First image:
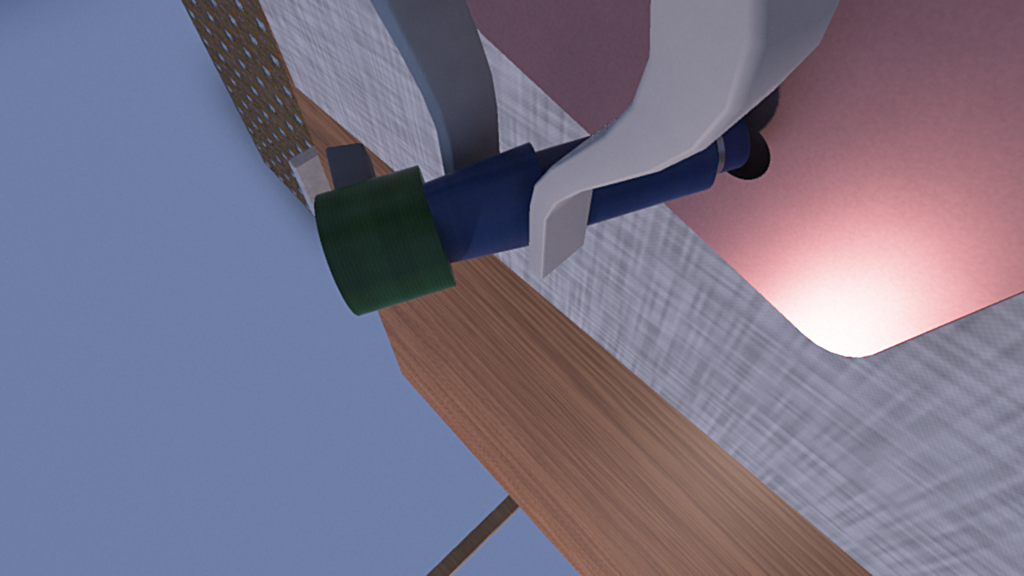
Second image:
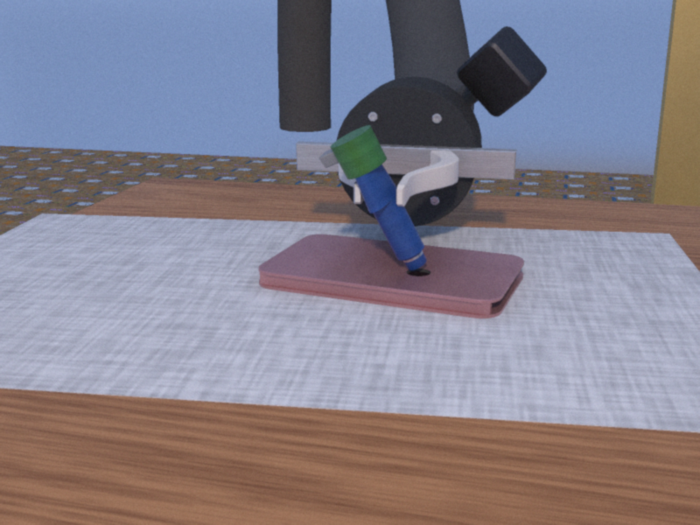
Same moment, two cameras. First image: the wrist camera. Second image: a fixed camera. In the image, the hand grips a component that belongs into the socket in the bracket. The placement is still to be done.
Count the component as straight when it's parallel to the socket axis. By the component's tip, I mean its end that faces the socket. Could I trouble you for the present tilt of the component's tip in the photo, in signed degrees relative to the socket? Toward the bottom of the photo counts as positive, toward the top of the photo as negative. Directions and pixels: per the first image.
+23°
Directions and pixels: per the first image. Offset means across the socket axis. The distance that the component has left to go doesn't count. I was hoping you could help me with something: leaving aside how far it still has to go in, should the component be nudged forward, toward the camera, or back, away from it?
back
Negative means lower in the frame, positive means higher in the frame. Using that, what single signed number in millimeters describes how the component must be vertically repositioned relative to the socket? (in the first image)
-2.4 mm
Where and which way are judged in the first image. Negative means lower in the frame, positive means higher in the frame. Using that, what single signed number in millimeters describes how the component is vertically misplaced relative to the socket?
+2.4 mm
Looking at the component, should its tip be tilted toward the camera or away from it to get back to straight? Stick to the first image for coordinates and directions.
away
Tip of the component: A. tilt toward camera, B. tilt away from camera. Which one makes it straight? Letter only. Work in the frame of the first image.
B
